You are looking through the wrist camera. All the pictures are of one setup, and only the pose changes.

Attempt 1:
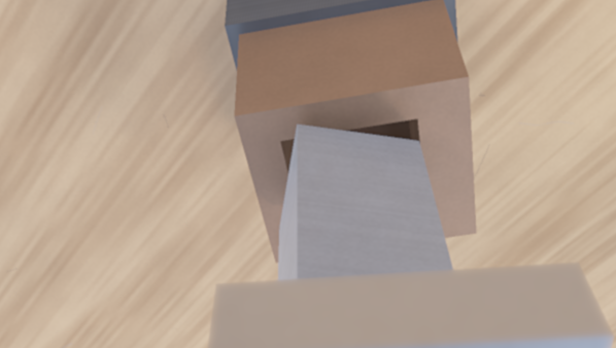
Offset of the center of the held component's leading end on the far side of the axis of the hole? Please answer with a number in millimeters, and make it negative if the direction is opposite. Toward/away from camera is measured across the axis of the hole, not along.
-3.7
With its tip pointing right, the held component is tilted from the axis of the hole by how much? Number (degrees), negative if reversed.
0
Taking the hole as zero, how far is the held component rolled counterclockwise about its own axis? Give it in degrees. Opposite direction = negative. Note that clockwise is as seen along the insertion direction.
-19
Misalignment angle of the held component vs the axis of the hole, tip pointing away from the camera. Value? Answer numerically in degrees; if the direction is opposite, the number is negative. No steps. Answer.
+8
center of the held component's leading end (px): (347, 185)
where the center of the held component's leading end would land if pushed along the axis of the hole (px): (345, 170)

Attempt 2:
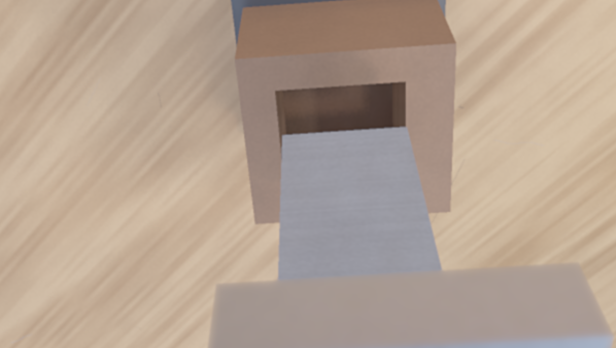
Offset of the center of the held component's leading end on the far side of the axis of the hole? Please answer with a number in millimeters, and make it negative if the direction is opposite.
0.0
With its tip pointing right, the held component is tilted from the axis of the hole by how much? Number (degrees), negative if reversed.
0
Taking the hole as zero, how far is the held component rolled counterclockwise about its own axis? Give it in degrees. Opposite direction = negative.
0
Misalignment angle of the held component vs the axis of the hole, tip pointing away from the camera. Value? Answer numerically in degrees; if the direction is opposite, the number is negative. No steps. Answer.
0
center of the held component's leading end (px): (346, 184)
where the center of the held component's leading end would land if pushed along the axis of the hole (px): (342, 144)

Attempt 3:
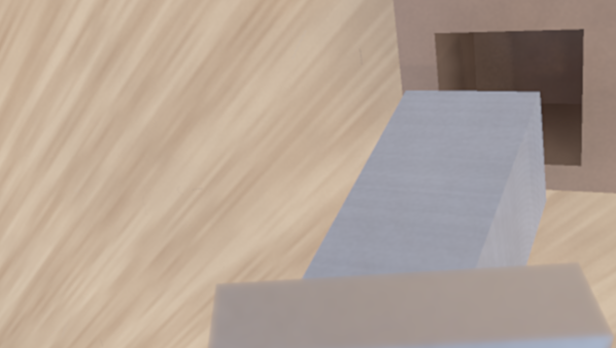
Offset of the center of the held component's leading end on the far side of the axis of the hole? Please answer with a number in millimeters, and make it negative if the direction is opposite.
+5.1
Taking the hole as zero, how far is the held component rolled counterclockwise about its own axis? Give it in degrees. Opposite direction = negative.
0
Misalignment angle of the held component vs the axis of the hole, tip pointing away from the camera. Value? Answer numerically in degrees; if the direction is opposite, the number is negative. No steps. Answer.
-11
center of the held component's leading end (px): (477, 146)
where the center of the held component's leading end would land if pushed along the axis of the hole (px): (491, 118)

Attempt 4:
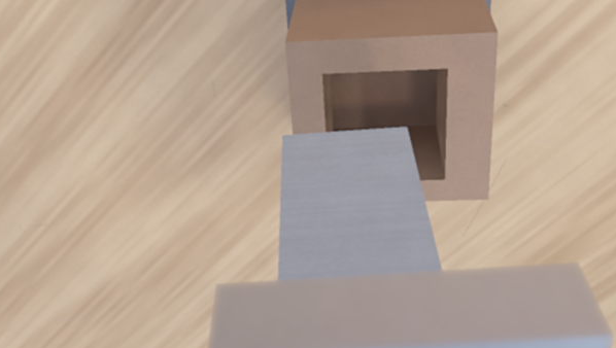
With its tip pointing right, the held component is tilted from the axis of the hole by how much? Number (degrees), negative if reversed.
-4
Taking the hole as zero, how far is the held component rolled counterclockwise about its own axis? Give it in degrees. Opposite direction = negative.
0
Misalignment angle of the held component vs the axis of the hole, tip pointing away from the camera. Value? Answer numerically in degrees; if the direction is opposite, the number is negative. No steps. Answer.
-2
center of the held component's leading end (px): (346, 184)
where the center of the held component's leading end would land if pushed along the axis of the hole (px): (349, 128)

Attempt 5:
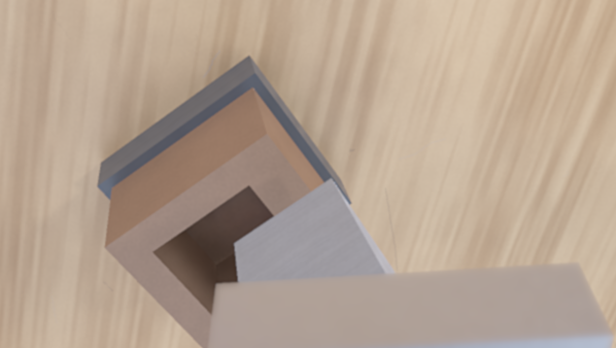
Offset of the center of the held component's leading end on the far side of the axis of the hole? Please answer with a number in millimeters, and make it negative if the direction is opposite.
-8.0
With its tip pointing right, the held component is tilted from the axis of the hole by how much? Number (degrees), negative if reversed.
0
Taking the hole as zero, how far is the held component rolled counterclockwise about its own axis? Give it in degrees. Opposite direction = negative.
-2
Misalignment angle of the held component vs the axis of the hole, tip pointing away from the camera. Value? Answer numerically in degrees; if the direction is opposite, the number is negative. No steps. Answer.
+10
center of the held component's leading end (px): (314, 255)
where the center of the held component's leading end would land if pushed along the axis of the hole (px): (300, 213)

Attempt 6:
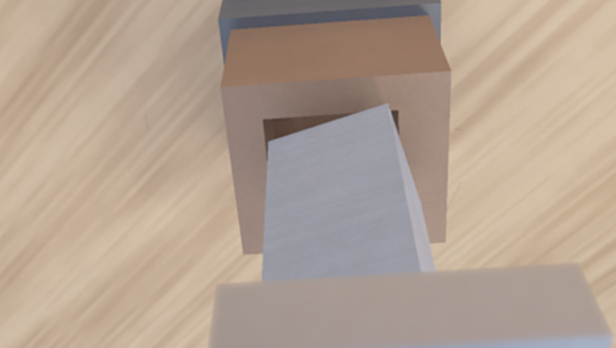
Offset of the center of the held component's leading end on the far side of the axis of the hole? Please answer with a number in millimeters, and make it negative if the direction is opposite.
-4.5
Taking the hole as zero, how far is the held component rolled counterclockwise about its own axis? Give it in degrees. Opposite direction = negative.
+16
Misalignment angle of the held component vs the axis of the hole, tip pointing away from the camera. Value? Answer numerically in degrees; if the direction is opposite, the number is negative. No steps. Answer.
-2
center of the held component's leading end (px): (346, 173)
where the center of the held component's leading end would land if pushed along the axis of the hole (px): (344, 154)

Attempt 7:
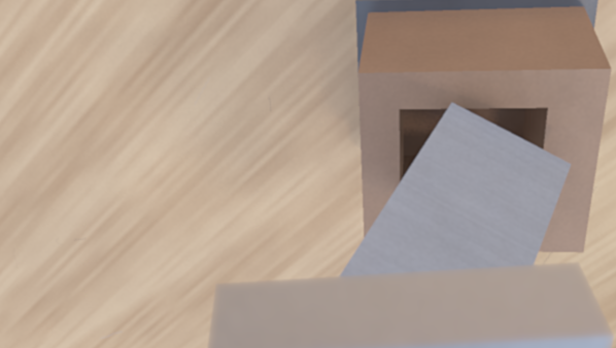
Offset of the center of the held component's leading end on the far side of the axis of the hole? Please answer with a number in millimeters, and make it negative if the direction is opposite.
-0.7
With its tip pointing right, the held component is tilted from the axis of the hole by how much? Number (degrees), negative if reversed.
+18
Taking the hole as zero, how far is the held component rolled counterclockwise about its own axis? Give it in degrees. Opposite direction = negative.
-23
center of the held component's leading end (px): (482, 180)
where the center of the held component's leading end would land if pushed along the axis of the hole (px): (481, 167)

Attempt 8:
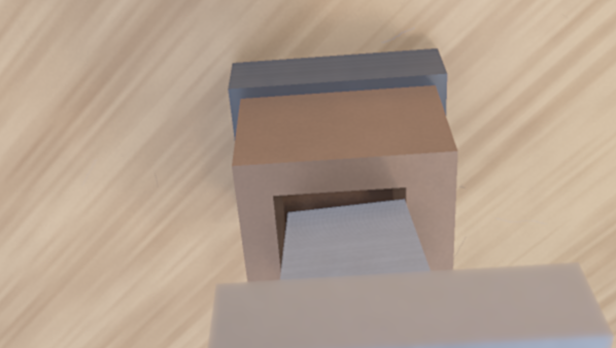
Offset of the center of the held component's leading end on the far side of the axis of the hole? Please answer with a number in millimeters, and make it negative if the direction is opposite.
+0.9
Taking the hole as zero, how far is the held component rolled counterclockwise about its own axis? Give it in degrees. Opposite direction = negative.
+3
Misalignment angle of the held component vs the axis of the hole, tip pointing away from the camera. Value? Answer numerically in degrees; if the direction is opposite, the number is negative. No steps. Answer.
+16
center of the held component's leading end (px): (352, 260)
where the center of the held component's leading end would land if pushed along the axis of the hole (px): (351, 248)
